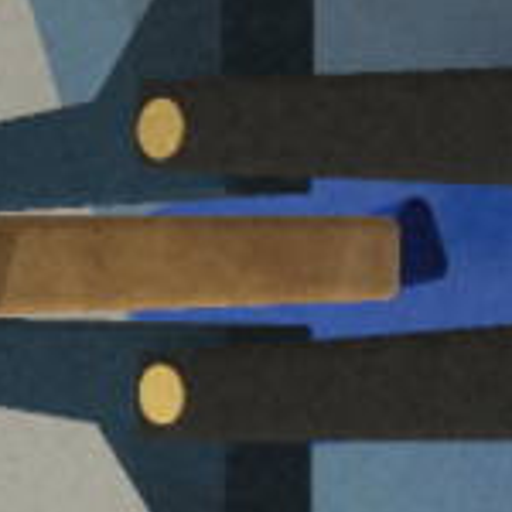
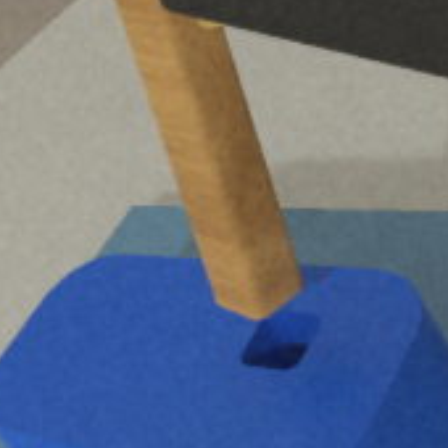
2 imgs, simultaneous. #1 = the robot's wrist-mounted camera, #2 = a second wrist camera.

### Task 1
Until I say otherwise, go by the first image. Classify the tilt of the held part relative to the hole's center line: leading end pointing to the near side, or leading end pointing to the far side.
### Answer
Far side
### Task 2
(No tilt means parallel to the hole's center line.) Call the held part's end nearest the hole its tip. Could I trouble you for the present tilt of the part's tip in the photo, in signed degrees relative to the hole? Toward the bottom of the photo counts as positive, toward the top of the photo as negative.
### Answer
+11°
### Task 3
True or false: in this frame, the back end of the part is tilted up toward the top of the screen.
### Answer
True
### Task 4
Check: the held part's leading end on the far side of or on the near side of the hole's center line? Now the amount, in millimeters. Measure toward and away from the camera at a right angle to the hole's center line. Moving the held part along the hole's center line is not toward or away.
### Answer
2.0 mm to the near side
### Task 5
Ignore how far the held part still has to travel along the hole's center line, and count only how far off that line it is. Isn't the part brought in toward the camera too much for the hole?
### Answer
Yes
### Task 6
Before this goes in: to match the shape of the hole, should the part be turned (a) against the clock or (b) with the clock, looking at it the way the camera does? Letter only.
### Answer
a
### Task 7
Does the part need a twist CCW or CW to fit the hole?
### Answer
It needs a 12° twist CCW.
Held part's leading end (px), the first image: (363, 258)
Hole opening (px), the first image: (406, 243)
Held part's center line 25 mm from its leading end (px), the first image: (221, 260)
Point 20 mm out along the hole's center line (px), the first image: (290, 280)
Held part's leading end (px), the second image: (259, 292)
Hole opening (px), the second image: (280, 339)
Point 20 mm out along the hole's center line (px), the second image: (214, 238)
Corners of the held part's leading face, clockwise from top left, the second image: (210, 301), (258, 264), (309, 283), (260, 323)
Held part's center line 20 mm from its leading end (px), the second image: (220, 172)
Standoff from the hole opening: 9.7 mm
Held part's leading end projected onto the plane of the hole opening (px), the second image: (291, 340)
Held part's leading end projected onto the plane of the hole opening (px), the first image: (418, 240)
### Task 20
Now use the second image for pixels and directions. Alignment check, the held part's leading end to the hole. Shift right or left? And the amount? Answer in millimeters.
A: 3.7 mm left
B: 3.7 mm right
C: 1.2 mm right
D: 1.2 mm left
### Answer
D
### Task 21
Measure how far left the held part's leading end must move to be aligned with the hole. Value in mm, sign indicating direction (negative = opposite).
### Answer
1.2
